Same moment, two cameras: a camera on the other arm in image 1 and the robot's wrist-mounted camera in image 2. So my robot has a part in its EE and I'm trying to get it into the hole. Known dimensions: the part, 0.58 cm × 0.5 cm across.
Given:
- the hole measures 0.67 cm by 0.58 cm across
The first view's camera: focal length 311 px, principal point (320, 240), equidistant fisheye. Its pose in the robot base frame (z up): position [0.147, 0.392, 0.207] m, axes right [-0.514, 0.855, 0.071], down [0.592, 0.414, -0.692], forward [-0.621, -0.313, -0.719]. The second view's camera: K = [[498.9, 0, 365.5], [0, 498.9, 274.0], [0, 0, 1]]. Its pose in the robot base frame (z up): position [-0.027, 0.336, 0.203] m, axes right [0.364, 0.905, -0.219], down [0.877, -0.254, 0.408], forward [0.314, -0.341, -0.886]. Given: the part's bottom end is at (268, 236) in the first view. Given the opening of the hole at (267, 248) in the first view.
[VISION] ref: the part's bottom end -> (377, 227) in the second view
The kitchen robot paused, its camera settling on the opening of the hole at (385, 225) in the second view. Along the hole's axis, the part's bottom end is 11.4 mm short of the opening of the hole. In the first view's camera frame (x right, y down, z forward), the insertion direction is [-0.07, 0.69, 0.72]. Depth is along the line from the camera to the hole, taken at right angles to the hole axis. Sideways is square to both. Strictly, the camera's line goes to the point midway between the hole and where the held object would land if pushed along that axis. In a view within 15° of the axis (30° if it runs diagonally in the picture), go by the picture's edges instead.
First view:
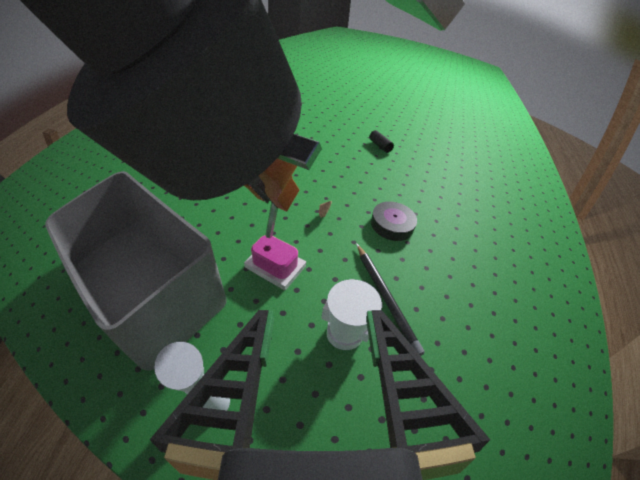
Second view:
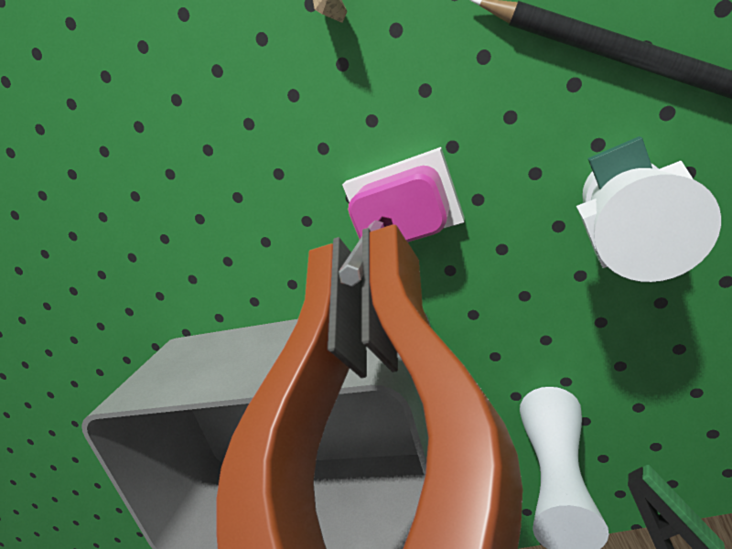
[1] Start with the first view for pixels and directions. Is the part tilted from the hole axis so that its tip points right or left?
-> left
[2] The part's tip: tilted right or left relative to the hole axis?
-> left
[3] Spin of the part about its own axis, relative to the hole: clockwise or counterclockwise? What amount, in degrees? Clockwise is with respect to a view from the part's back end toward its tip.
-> clockwise, 10°
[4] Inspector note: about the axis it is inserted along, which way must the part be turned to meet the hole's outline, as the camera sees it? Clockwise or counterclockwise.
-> counterclockwise
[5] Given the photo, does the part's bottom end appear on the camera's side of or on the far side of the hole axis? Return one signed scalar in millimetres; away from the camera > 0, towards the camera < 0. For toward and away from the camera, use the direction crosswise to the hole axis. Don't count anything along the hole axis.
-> 2
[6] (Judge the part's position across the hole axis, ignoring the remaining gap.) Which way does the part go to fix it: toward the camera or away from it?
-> Toward the camera, 2 mm.
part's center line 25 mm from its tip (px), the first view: (273, 212)
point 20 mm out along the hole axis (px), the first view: (265, 230)
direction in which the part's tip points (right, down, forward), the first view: [-0.24, 0.68, 0.69]
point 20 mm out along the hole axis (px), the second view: (374, 243)
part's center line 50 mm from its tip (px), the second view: (357, 261)
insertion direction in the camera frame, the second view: [0.22, -0.41, 0.89]
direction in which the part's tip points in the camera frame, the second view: [0.13, -0.27, 0.95]
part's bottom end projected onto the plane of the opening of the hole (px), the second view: (383, 217)
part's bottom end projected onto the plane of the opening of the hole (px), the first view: (269, 246)
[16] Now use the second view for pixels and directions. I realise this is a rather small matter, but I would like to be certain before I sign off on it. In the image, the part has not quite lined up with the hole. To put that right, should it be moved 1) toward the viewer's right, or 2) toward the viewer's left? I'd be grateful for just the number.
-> 1
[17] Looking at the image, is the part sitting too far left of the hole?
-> Yes
